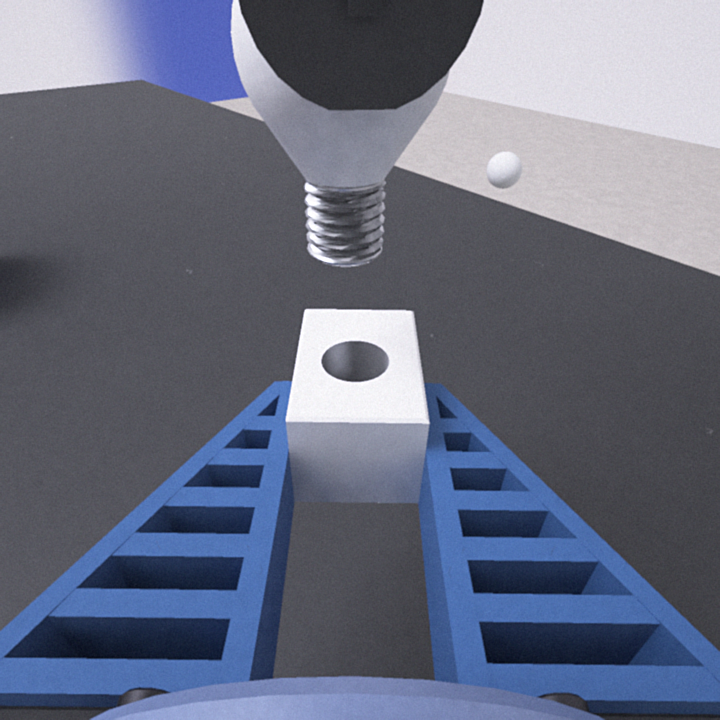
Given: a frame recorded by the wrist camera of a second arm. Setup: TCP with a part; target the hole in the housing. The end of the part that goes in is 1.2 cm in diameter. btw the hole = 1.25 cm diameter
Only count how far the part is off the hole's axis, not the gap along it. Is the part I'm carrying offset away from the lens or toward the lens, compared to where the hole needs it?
It's offset away from the lens.
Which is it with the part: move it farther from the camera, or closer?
Move it closer to the camera, 1.1 mm.
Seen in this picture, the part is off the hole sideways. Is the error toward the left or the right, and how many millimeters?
Toward the left, 1.7 mm
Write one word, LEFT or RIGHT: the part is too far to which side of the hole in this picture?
LEFT
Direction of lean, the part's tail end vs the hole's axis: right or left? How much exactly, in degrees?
0°
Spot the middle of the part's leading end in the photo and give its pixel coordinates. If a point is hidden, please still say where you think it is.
(345, 250)
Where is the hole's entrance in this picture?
(355, 360)
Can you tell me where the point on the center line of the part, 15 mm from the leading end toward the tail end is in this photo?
(344, 151)
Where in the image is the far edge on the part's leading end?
(345, 235)
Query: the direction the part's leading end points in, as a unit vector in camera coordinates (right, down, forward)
[-0.01, 0.79, 0.61]
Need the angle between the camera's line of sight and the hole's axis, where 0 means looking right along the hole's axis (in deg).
52°
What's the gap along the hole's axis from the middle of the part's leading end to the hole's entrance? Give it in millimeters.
21.1 mm
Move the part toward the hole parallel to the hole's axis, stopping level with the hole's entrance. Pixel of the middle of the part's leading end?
(345, 356)
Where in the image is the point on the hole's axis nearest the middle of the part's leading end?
(356, 253)
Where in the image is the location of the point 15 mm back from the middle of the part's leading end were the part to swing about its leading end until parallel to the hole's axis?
(344, 151)
